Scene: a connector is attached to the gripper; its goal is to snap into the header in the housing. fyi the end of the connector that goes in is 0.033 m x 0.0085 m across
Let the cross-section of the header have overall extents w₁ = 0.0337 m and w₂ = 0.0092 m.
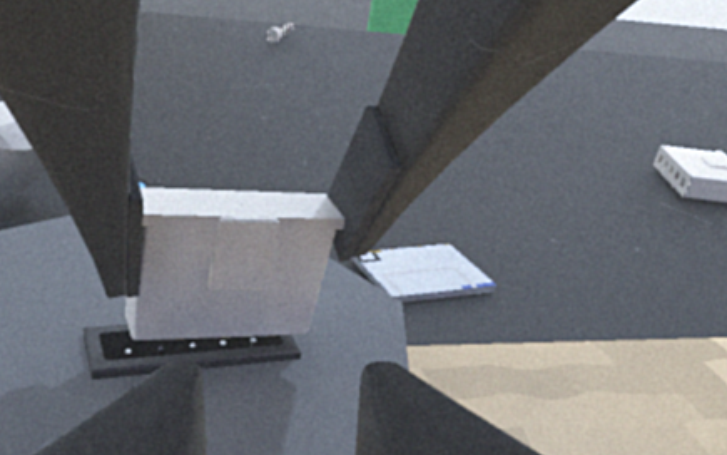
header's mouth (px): (192, 338)
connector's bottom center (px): (218, 323)
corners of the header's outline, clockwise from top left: (98, 332), (270, 318), (285, 344), (104, 361)
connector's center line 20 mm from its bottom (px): (236, 227)
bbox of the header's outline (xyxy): [98, 318, 285, 361]
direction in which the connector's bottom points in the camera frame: [-0.19, 0.81, 0.56]
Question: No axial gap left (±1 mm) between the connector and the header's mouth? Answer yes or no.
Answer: no
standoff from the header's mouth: 4.6 mm
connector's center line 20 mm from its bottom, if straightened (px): (225, 224)
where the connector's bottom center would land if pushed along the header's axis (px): (216, 344)
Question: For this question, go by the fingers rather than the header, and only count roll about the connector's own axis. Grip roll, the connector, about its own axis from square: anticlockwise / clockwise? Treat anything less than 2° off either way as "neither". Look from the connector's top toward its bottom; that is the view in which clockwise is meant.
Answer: neither
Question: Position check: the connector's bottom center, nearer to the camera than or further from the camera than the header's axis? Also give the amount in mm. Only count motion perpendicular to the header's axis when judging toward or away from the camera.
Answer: nearer, 1.5 mm
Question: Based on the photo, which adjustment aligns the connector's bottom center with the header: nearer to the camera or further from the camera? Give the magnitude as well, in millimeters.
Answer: further, 1.5 mm
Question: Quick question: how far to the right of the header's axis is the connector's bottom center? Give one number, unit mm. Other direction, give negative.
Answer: 4.6
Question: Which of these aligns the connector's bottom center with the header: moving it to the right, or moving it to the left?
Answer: left
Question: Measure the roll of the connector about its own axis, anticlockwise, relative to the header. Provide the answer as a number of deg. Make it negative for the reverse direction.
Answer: 1
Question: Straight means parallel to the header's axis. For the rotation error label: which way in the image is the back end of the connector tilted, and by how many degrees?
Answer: Right, 5°
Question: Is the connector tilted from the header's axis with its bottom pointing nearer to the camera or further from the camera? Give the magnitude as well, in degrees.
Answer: further, 2°
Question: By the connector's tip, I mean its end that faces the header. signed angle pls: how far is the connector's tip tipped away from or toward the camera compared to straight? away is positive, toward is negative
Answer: +2°
